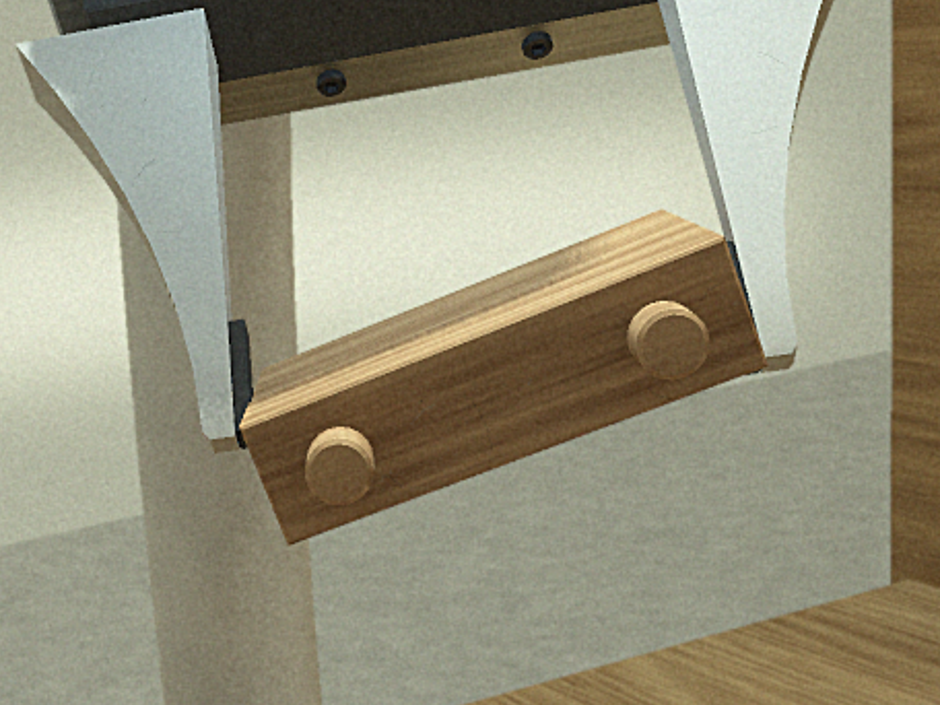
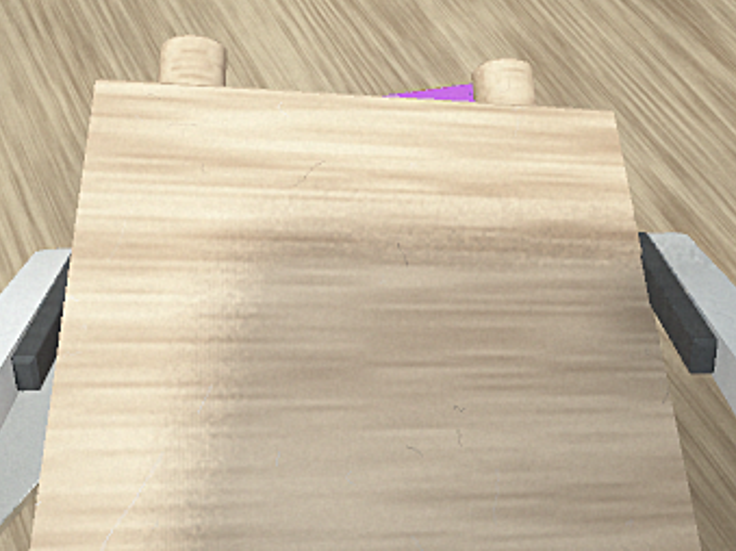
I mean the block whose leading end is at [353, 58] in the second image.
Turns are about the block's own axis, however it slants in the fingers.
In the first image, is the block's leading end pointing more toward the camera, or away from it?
toward
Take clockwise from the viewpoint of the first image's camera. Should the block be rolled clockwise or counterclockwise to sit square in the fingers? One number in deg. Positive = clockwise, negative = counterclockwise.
+13
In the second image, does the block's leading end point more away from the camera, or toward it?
away
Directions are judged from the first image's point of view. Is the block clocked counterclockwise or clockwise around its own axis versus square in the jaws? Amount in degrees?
13 degrees counterclockwise
